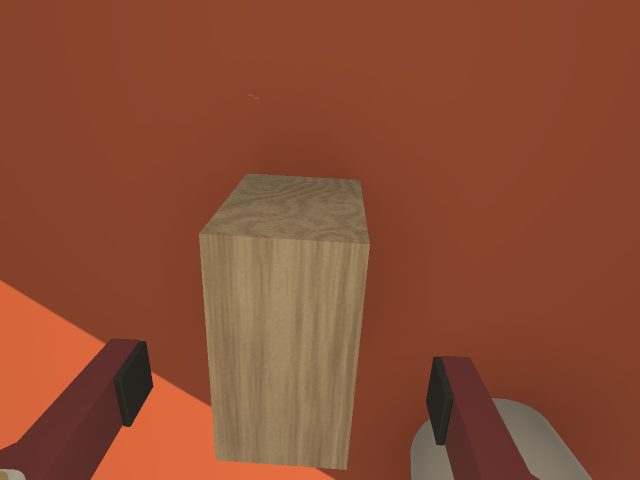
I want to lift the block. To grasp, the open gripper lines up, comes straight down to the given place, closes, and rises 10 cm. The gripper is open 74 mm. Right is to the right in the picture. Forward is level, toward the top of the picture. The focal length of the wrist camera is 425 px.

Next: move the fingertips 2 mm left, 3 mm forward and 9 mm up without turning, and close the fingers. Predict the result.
The fingers miss it, and close on air.

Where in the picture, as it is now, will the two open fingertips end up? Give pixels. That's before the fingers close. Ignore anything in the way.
(127, 378) and (429, 395)

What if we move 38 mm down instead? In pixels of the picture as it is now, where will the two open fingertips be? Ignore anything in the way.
(195, 291) and (408, 302)
